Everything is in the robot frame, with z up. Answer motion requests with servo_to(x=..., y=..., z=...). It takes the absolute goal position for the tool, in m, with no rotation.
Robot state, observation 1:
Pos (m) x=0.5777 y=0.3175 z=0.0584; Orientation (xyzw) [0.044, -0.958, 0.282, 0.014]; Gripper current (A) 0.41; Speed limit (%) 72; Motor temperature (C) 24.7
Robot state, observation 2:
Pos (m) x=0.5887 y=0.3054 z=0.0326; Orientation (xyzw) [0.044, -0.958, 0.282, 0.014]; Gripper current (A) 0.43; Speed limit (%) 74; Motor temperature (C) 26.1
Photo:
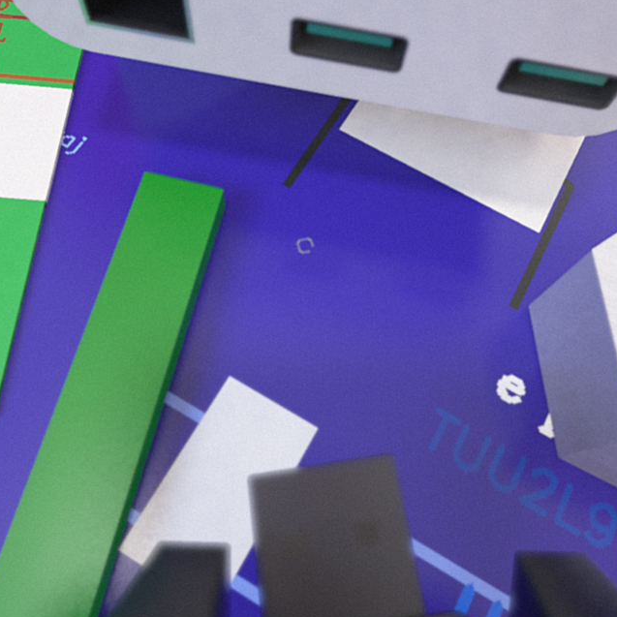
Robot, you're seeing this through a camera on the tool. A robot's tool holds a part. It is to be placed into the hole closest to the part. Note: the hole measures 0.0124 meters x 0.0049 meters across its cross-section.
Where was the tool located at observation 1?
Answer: x=0.5777 y=0.3175 z=0.0584
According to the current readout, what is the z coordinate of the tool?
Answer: 0.0326 m
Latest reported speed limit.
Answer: 74%
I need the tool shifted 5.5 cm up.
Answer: servo_to(x=0.5887, y=0.3054, z=0.0876)
